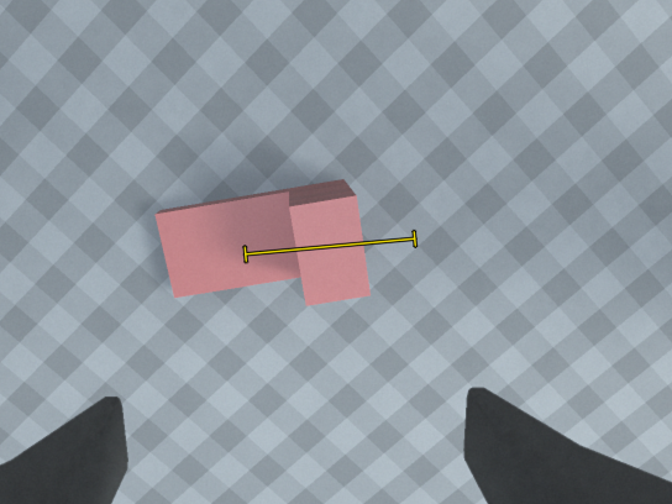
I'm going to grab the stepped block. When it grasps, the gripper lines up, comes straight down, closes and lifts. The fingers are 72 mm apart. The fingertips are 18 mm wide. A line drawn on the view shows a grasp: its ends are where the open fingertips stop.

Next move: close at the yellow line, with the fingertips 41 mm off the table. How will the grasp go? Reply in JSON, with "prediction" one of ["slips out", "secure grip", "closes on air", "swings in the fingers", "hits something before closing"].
{"prediction": "secure grip"}
